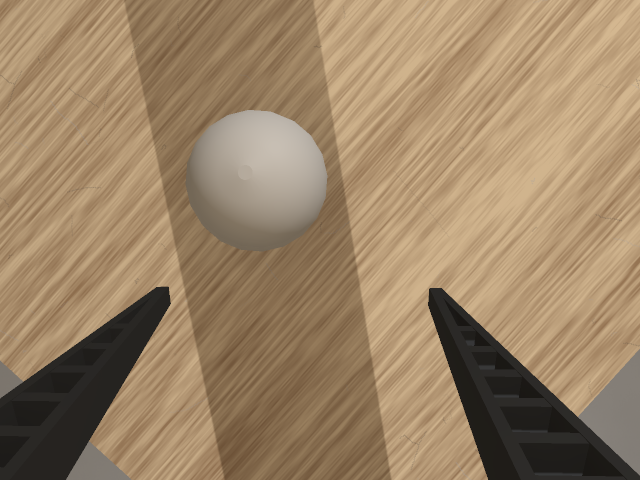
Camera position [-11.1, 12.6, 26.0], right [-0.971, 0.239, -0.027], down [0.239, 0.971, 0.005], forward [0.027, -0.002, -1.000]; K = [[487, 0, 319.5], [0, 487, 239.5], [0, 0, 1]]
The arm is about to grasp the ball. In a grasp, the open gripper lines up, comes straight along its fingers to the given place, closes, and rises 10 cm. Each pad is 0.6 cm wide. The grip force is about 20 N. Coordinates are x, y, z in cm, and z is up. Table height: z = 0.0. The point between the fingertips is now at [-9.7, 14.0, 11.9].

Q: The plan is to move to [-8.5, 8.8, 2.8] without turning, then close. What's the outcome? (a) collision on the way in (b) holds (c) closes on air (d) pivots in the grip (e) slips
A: b
